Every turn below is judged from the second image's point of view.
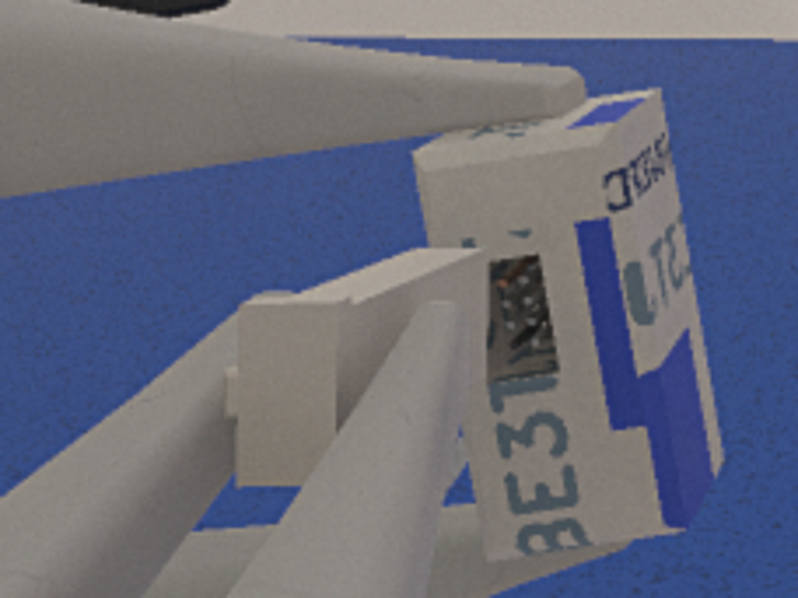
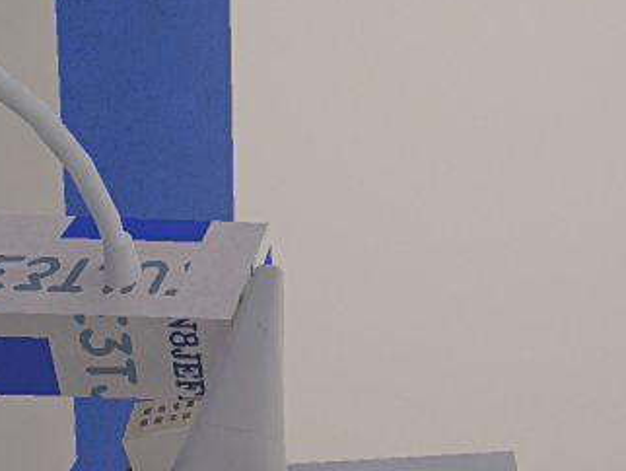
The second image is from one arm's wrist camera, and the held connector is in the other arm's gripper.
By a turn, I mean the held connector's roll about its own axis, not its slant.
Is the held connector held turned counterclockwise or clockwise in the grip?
Clockwise
